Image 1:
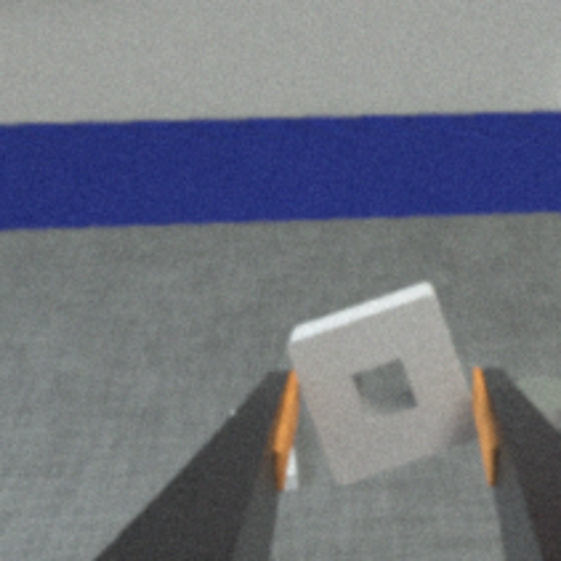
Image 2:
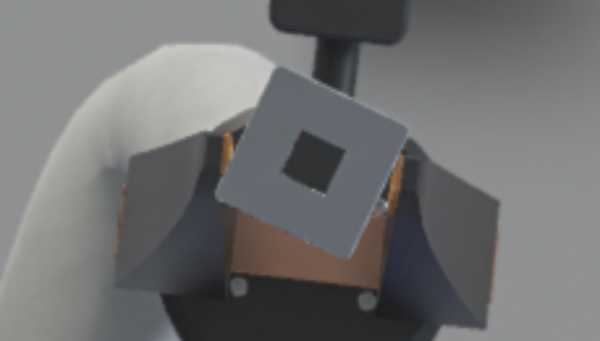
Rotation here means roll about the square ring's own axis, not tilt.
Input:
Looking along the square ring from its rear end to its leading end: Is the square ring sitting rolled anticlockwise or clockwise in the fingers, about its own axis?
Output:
anticlockwise
